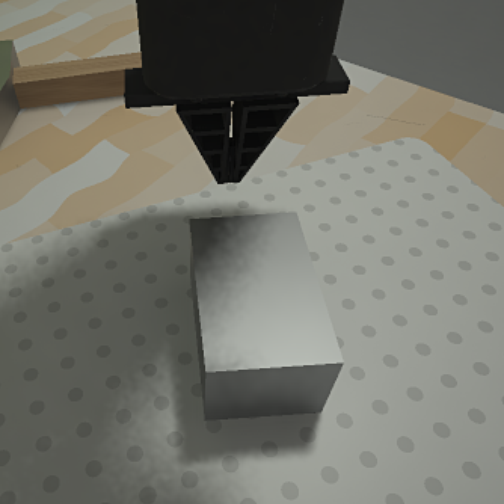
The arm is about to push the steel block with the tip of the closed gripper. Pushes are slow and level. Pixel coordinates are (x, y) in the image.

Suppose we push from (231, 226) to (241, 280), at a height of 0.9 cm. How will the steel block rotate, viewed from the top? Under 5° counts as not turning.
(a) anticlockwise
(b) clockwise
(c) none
c
